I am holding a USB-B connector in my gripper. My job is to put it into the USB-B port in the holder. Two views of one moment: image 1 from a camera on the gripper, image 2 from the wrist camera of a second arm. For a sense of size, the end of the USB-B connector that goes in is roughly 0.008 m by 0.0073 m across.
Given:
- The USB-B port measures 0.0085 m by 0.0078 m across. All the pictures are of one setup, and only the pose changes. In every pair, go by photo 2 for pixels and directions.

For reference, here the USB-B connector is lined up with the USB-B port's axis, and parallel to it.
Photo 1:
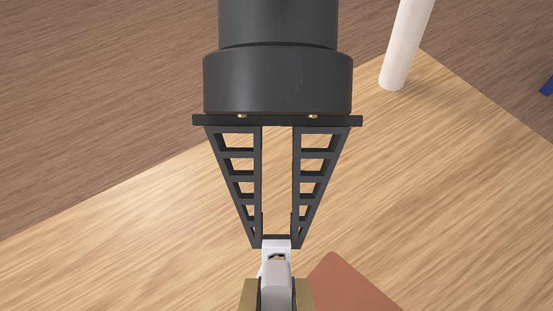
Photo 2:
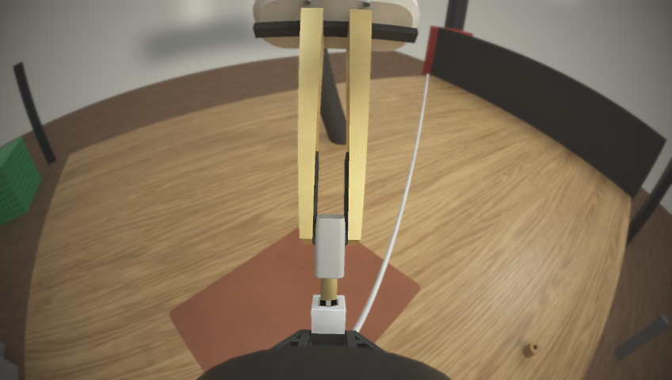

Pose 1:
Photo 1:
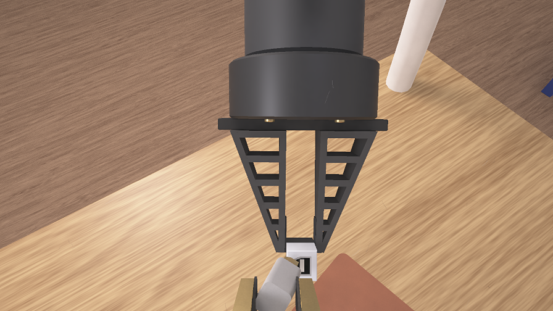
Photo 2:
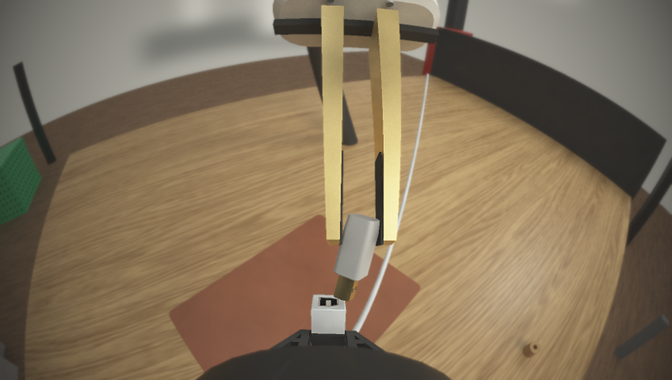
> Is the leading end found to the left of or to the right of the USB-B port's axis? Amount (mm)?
right, 7.1 mm
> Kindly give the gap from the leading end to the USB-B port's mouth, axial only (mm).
3.5 mm

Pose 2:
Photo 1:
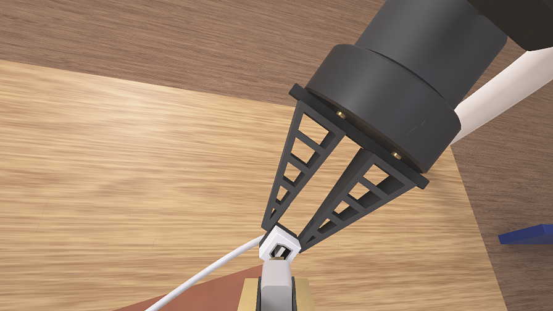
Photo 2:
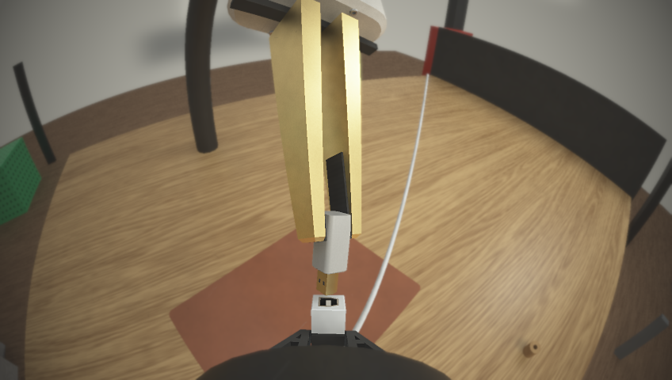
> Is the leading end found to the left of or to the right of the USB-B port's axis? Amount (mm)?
left, 0.8 mm
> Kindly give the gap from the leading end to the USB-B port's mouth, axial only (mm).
3.2 mm

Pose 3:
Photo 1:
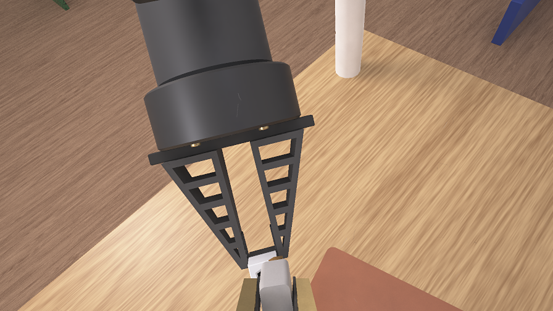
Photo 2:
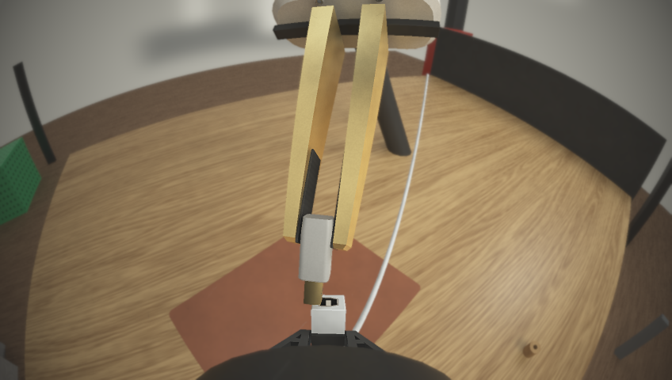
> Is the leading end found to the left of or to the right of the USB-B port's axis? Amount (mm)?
left, 7.0 mm
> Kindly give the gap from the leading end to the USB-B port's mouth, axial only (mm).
3.1 mm

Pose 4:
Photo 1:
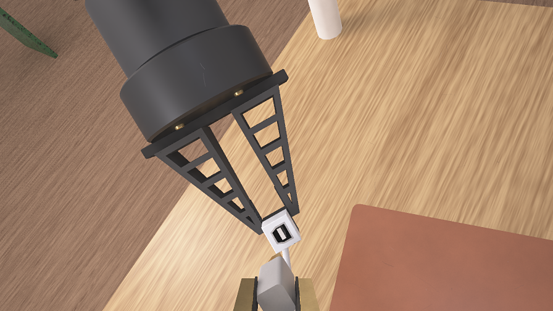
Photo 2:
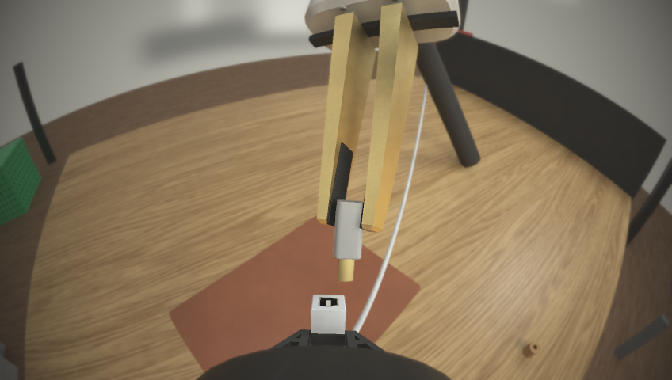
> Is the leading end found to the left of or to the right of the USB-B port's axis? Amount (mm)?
right, 7.4 mm
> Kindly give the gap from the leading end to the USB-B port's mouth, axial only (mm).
8.3 mm

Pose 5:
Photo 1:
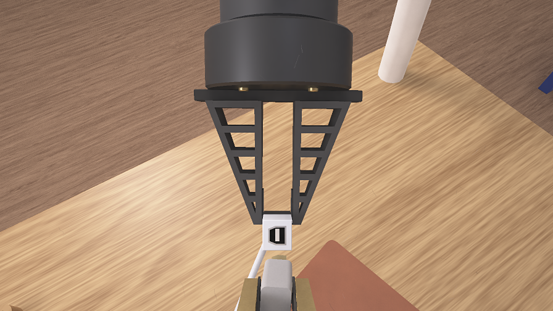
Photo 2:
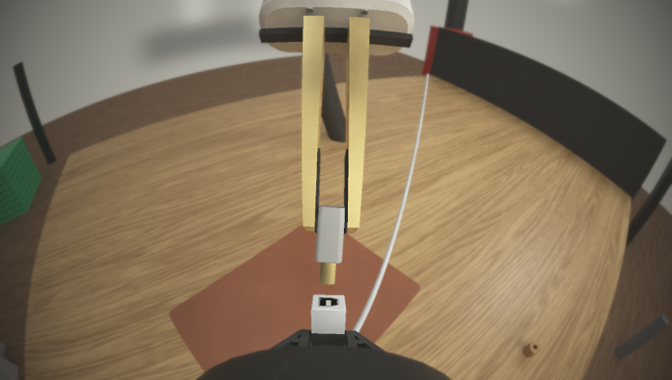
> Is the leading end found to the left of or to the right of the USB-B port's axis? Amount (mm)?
left, 0.8 mm
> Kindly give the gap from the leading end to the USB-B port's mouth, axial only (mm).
5.2 mm
